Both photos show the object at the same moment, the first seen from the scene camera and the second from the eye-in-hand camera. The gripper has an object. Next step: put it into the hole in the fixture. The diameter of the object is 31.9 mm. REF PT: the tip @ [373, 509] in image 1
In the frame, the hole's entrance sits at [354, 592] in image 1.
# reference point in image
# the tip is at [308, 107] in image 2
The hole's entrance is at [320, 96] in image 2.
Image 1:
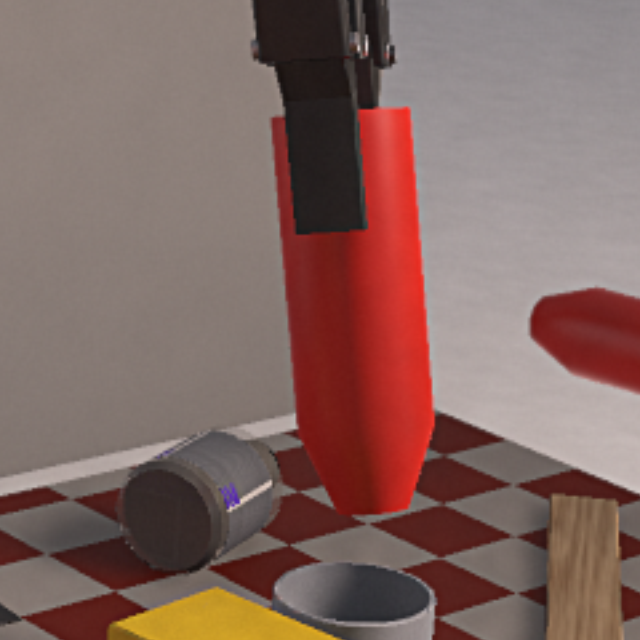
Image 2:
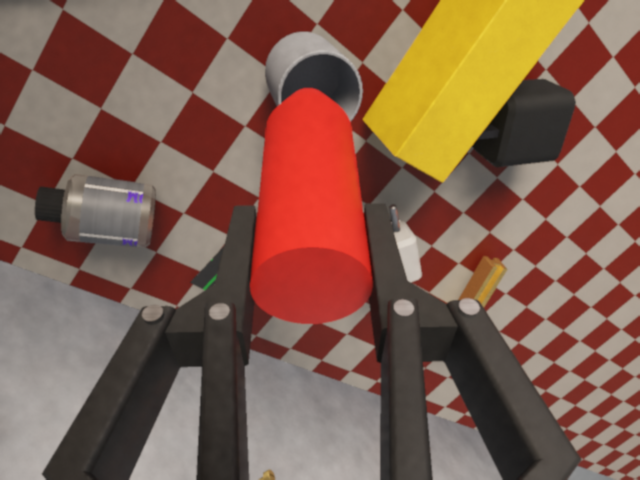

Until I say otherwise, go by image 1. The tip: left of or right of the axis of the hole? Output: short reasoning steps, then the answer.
Tip at [373, 509], hole at [354, 592]
Gap along the axis ≈ 17.2 mm
Pushed straight in, it lands at [367, 578]
Its miss has a component of 11.6 px right
Scale that way ≈ 4.29 px/mm
Offset = 11.6 / 4.29 = 2.7 mm
Answer: right
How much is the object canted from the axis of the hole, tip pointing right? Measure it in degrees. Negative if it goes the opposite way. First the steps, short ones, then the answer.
Tip at [373, 509]
50 mm back along its center line: [355, 295]
If it were straight, that would be at [389, 303]
The difference has a component of 34.8 px left
At about 4.4 px/mm, that's 34.8 / 4.4 = 7.9 mm
Its back end leans asin(7.9 / 50) = 9° that way, so its tip points right
Answer: 9
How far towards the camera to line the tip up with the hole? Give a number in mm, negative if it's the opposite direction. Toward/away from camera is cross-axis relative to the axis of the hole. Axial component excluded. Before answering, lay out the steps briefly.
Image 1: tip at [373, 509], hole at [354, 592]
Image 2: tip at [308, 107], hole at [320, 96]
Let g be the gap along the axis, d the offset away from image 1's camera, and s the offset to the right in image 1
s ≈ 2.7 mm
In image 1 it looks 19.4 mm out along the axis: 0.92 g + 0.39 d = 19.4
In image 2 it looks -6.6 mm across the axis (right is positive): -0.87 d + 0.49 s = -6.6
Solving: g = 17.2 mm, d = 9.1 mm
Answer: 9.1
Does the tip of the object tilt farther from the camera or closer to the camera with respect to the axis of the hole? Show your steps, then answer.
If it were straight, the object would be seen about 69° from end-on
It's seen about 82° from end-on
Its back end leans 82 - 69 = 13° farther from the camera, so its tip points closer to the camera
Answer: closer
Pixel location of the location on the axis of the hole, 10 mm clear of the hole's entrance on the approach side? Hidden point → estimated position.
[357, 552]
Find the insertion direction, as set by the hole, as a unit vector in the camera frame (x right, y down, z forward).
[-0.10, 0.93, 0.36]
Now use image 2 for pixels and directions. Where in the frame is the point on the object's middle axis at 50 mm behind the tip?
[309, 188]
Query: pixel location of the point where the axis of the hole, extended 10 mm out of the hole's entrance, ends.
[326, 104]
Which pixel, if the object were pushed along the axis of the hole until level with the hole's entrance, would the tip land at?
[299, 94]
